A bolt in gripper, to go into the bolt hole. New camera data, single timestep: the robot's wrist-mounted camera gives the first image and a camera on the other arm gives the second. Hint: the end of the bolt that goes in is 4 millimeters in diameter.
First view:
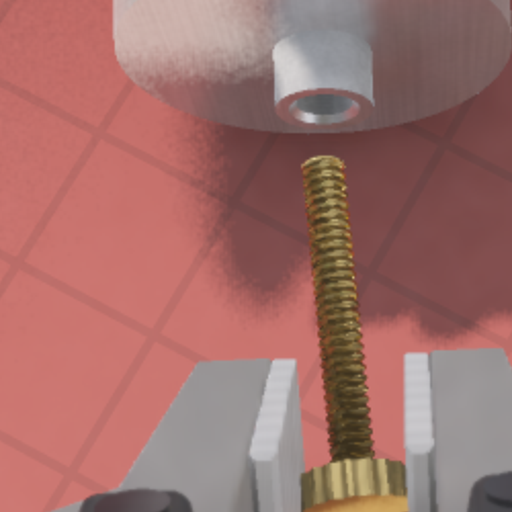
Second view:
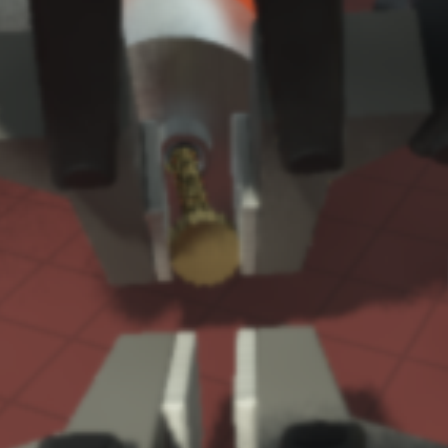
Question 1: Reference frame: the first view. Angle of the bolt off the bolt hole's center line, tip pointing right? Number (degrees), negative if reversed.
-3
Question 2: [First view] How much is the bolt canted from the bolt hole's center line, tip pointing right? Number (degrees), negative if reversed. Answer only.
-3
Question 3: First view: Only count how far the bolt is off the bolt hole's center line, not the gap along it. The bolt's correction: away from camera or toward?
Away from the camera.
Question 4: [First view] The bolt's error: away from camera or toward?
Toward the camera.
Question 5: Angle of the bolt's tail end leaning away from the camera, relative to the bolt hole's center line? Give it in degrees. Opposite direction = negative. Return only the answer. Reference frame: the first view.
-6
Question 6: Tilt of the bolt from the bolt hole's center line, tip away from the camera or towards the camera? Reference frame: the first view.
Away
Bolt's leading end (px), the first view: [322, 165]
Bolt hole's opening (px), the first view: [324, 109]
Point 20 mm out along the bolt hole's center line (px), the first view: [331, 314]
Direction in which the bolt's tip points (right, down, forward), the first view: [-0.12, -0.94, 0.31]
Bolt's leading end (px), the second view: [183, 159]
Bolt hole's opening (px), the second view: [184, 159]
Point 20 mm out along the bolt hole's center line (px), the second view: [188, 224]
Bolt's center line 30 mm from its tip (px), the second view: [204, 245]
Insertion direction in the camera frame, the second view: [-0.12, -0.63, 0.77]
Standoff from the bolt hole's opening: 7 mm
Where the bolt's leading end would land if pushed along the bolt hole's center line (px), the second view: [181, 137]
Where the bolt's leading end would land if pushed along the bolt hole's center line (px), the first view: [320, 91]
